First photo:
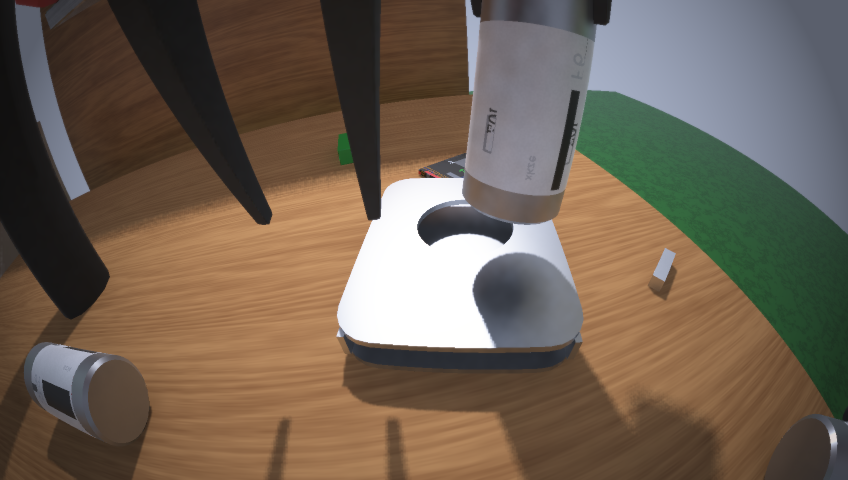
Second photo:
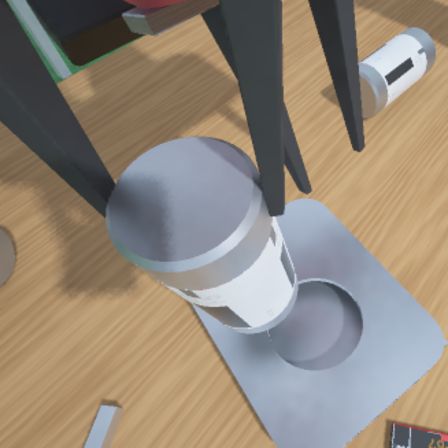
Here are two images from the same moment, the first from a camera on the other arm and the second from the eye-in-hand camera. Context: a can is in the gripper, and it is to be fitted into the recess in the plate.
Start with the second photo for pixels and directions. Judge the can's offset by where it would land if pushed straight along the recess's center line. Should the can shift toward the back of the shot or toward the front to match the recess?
Toward the front
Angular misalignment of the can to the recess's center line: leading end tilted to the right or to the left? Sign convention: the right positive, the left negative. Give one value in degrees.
+5
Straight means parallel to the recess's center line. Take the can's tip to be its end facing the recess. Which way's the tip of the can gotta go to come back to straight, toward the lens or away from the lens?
Toward
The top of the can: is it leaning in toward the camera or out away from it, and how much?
In toward the camera, 8 degrees
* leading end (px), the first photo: [510, 201]
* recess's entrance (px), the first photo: [465, 224]
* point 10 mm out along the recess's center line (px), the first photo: [465, 208]
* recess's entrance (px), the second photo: [315, 321]
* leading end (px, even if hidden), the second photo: [254, 289]
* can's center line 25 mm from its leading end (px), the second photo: [241, 272]
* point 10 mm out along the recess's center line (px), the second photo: [314, 314]
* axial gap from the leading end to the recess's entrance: 27 mm
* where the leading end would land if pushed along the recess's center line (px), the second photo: [263, 310]
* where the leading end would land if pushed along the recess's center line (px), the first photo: [505, 250]
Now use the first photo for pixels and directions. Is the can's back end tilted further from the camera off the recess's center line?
yes
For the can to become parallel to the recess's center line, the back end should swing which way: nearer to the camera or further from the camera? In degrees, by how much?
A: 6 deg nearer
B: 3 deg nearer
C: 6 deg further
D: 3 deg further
A
